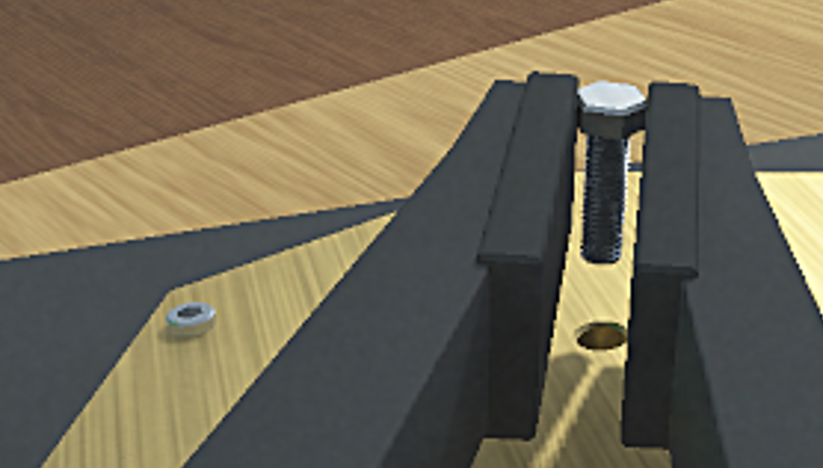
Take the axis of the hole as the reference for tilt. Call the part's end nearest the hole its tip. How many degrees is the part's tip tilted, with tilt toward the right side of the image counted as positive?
-4°
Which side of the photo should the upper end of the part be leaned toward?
The left.
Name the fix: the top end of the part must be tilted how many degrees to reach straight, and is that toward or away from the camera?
3 degrees away from the camera
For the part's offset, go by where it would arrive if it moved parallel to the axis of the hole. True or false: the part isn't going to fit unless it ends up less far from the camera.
True
